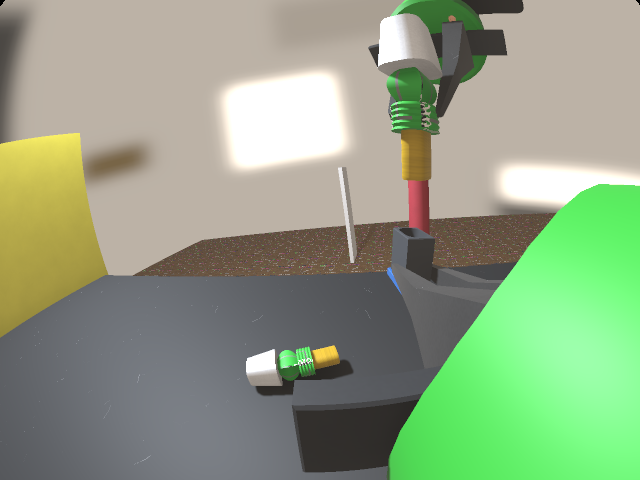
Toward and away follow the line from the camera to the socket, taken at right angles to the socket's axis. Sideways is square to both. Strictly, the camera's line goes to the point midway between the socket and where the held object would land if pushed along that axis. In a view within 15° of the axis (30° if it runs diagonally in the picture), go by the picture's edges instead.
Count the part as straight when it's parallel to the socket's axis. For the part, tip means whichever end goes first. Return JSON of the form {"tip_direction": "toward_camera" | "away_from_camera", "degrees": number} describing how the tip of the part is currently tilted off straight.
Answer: {"tip_direction": "away_from_camera", "degrees": 3}

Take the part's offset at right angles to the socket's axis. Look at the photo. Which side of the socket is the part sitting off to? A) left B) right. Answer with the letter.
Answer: B

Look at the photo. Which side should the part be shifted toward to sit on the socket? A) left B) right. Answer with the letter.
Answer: A
